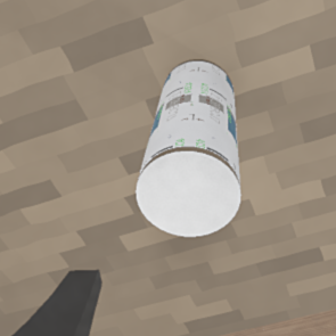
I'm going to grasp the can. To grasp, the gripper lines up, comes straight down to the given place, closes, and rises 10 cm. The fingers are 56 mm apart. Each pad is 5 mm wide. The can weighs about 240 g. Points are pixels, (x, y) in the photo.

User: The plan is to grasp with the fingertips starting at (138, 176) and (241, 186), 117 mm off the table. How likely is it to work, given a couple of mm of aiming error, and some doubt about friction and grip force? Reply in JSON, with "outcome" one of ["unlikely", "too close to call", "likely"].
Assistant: {"outcome": "too close to call"}
